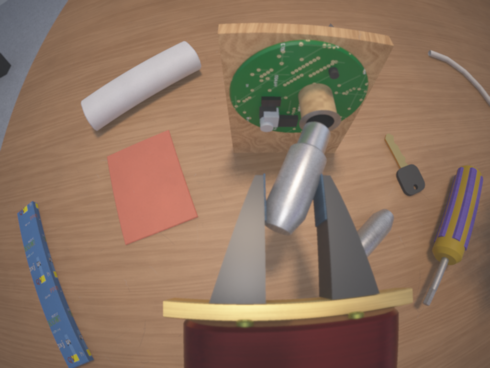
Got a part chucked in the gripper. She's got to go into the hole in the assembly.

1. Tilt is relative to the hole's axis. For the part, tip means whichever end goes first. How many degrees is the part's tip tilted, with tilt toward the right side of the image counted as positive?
23°
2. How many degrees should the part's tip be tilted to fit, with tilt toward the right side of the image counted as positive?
-23°
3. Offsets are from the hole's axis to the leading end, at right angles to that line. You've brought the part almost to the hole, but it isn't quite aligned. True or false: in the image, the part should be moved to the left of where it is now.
False
